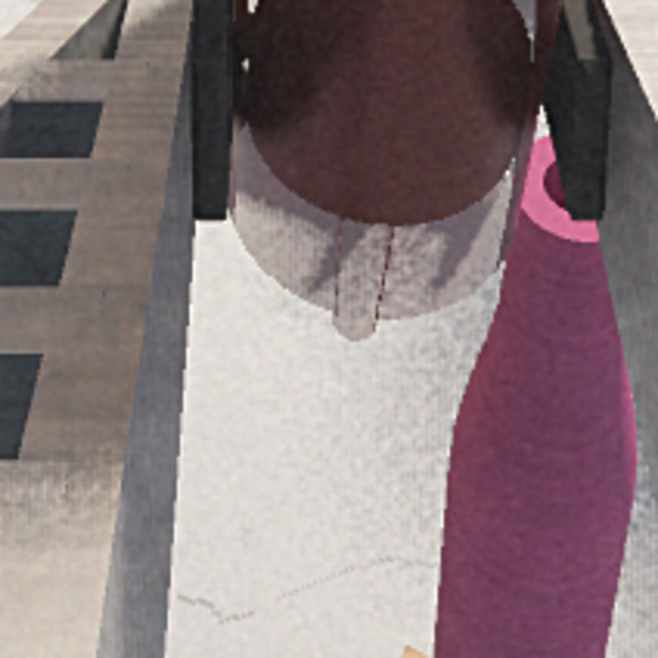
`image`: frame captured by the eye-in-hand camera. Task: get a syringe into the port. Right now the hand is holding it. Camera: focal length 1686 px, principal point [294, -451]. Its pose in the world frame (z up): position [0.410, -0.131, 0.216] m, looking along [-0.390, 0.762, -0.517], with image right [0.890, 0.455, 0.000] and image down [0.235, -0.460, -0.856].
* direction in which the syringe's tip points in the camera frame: [-0.06, 0.85, 0.52]

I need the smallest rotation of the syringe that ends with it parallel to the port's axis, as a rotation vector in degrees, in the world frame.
[1, -3, 0]
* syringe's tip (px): [355, 321]

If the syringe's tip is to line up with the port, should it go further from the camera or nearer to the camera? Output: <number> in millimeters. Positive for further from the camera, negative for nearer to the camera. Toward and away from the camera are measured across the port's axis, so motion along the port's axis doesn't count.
13.6

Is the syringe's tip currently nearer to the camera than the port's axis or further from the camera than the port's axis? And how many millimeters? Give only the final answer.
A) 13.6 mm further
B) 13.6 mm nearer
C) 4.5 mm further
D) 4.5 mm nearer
B

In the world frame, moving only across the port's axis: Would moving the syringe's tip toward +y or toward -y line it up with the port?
+y

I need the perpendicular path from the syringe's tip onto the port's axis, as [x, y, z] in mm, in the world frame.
[9.7, 17.3, 0.0]
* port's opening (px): [579, 184]
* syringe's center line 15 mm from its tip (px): [374, 172]
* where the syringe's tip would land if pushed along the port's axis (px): [355, 323]

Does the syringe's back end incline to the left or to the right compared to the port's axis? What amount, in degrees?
3.4 degrees right
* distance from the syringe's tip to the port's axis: 19.9 mm
